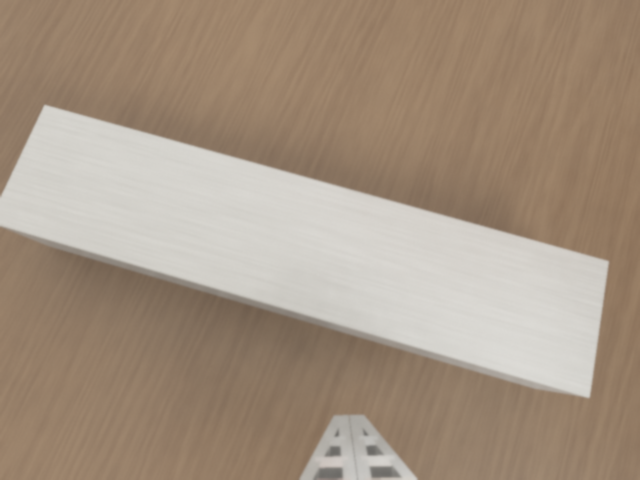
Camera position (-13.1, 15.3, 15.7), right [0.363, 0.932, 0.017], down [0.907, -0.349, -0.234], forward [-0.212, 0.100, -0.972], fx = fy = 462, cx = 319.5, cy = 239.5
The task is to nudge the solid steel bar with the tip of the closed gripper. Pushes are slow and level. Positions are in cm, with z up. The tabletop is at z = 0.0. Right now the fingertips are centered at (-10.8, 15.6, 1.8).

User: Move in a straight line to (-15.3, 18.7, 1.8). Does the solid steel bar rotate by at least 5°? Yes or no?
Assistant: Yes
